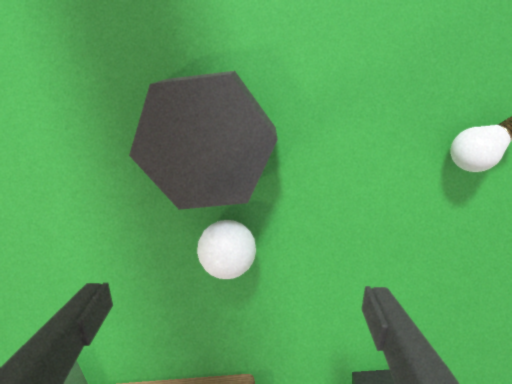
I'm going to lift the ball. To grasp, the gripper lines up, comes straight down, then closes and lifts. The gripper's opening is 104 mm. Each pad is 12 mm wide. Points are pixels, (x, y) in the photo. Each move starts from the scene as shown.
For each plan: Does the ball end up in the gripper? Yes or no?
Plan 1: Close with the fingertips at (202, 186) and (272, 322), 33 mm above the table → No
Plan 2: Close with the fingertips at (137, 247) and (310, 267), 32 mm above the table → No
